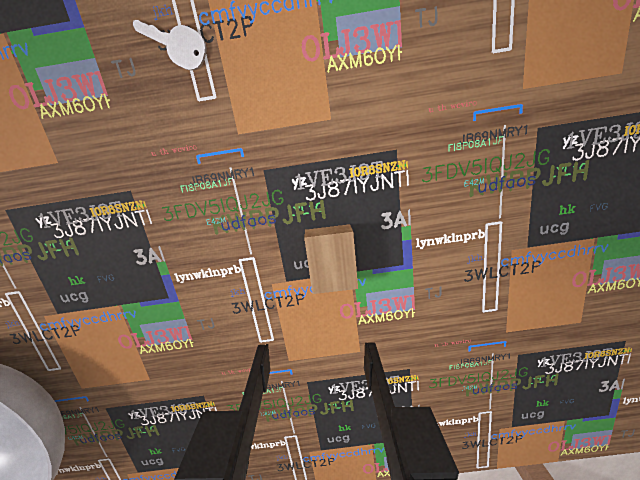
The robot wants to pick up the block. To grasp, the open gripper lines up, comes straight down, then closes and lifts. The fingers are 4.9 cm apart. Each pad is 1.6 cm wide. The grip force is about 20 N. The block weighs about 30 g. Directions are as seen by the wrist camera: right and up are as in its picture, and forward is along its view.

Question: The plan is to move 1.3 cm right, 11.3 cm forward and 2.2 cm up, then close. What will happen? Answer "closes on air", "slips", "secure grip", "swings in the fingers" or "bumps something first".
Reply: secure grip

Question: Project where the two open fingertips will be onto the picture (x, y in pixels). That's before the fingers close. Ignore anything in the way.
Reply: (305, 282) and (359, 281)

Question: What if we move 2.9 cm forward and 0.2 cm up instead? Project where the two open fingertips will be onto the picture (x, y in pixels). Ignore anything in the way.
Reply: (277, 333) and (356, 332)

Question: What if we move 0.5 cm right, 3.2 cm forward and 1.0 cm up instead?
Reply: (286, 319) and (364, 318)

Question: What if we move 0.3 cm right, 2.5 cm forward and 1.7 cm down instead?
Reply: (282, 367) and (363, 365)
